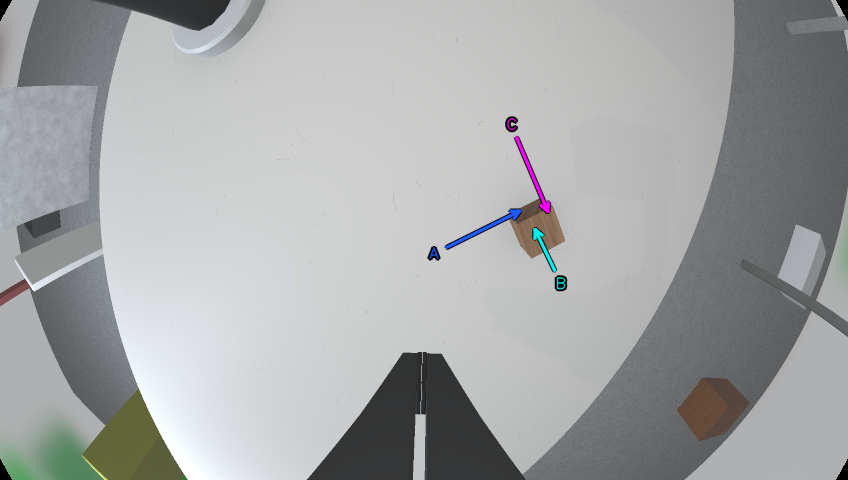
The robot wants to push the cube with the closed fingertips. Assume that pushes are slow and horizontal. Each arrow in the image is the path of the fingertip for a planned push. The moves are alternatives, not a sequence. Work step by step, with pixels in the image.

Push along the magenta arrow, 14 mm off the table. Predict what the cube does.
Center of mass: [535, 227]
Path: [516, 137] to [547, 211]
Looking along the push, its line passes 12 mm left of the center of mass.
Pushing on the left turns it clockwise.
Answer: It slides, and turns clockwise by about 30° (seen from above).

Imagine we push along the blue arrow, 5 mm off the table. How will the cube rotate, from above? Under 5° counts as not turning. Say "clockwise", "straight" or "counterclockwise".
Center of mass: [535, 227]
Path: [446, 247] to [519, 211]
Looking along the push, its line passes 13 mm left of the center of mass.
Pushing on the left turns it clockwise.
Answer: clockwise
